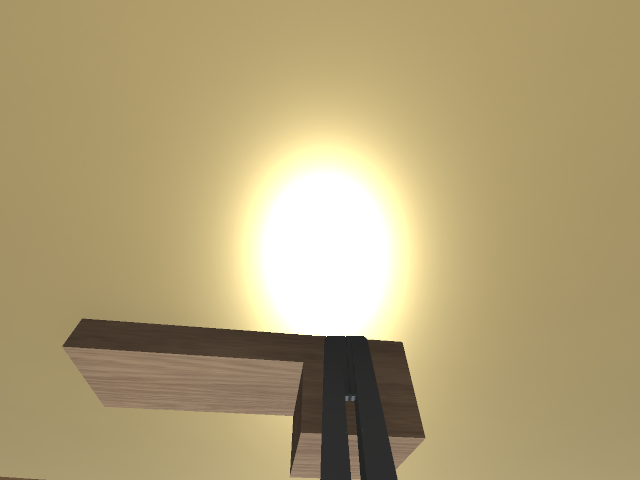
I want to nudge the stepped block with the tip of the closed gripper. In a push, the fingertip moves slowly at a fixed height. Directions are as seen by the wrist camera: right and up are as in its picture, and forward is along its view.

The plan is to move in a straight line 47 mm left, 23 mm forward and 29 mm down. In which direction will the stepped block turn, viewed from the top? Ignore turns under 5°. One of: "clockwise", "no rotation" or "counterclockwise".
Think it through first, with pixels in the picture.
The push goes from (345, 338) to (238, 386).
In the picture, it goes mostly left.
The center of mass is at (284, 394). Projected to the push's height, it's at (285, 389).
The push's line passes above the center of mass.
Pushing left, above the center of mass, turns it counterclockwise.
Answer: counterclockwise
